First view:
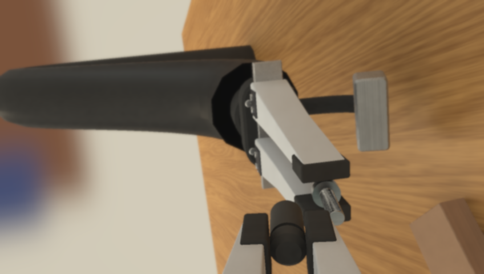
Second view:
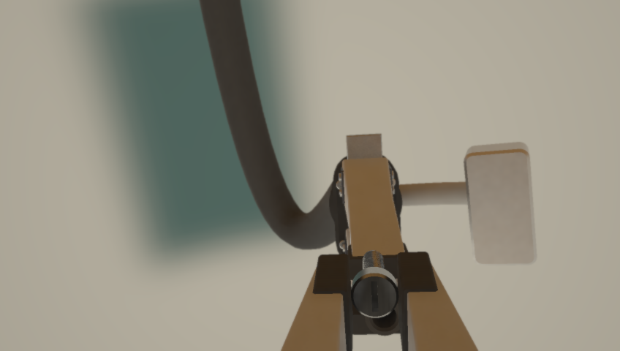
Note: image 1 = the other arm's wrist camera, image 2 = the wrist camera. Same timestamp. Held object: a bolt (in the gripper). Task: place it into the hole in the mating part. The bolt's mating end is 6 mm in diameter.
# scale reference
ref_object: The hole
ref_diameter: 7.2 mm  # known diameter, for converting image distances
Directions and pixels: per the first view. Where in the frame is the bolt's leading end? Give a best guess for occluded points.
[336, 218]
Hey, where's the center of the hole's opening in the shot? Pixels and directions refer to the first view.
[286, 214]
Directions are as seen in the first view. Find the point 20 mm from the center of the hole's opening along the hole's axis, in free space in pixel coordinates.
[284, 190]
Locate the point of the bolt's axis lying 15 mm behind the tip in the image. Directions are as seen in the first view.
[329, 201]
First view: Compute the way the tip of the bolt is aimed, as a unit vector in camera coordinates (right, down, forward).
[-0.03, 0.25, -0.97]
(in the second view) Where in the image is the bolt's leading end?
[373, 259]
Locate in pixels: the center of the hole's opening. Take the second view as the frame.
[384, 317]
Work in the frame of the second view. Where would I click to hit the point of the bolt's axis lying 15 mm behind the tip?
[373, 279]
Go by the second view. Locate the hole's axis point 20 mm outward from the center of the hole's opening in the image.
[389, 349]
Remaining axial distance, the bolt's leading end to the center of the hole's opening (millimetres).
0.3 mm
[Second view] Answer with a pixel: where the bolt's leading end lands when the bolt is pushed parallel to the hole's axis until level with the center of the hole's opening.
[373, 259]
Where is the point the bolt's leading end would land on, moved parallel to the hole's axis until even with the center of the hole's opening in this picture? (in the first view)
[336, 218]
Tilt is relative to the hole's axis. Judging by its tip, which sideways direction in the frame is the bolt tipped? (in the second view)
Right
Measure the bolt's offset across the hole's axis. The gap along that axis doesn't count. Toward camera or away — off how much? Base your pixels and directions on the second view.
17.7 mm toward the camera.
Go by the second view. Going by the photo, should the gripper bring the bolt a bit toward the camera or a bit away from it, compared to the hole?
A bit away from the camera, 17.7 mm.
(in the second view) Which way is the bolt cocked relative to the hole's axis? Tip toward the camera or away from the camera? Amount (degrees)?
toward, 2°
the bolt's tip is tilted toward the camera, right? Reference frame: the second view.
yes
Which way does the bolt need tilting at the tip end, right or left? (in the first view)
Left
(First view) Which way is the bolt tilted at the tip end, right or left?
Right
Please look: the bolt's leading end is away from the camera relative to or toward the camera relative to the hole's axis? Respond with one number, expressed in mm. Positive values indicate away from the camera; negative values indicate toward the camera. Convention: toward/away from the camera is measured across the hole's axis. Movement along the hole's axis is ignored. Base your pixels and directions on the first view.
4.6
